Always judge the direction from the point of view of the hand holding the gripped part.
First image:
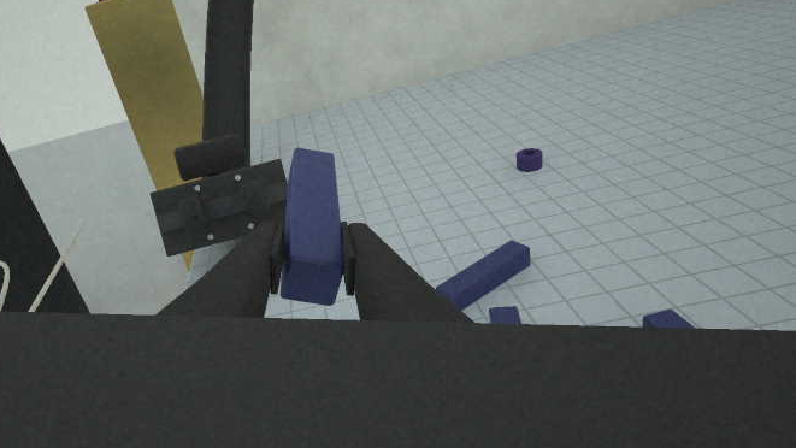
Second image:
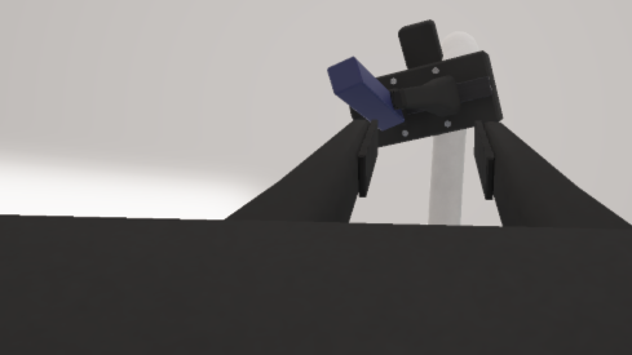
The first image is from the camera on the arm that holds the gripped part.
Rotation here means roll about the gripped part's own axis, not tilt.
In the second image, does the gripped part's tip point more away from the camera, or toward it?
toward

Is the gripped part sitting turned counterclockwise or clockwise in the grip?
clockwise
